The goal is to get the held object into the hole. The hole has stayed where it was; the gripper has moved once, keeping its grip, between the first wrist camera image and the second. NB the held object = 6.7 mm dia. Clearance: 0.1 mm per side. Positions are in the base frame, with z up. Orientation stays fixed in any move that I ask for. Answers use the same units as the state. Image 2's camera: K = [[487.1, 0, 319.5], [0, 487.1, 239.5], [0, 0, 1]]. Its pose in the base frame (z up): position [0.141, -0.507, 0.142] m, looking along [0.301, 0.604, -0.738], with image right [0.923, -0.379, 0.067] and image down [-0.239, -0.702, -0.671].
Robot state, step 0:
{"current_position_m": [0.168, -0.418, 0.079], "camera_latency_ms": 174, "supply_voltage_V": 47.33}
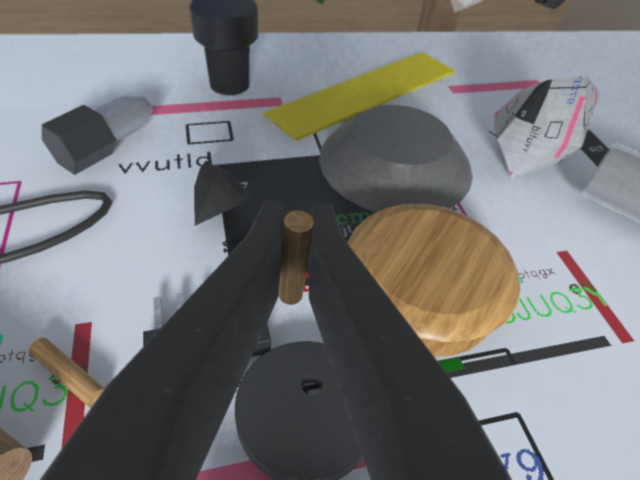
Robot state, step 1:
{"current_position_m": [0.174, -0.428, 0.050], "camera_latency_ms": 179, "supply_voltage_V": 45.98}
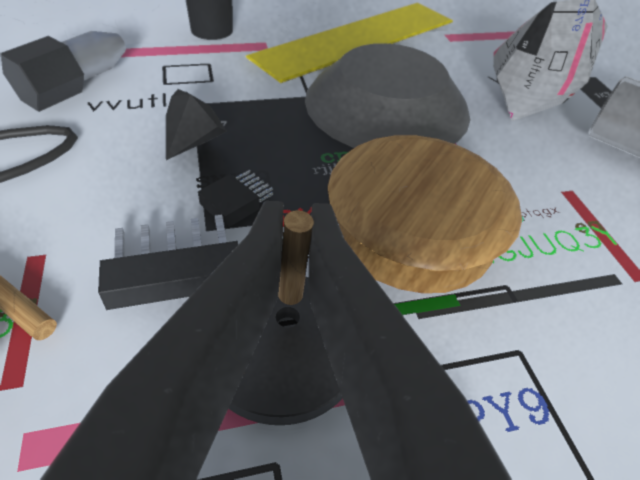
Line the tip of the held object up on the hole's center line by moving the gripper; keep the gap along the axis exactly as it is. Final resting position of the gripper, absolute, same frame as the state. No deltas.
[0.173, -0.430, 0.050]
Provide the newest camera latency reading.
179 ms
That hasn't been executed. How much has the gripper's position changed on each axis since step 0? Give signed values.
[0.006, -0.010, -0.029]
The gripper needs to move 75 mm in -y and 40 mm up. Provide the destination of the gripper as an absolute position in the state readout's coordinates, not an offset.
[0.174, -0.503, 0.090]
